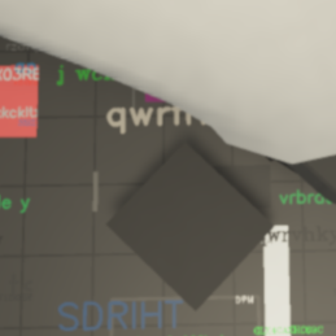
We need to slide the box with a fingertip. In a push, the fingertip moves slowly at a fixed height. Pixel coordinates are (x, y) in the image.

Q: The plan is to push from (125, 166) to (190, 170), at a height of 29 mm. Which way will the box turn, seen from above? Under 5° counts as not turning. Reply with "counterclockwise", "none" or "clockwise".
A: clockwise
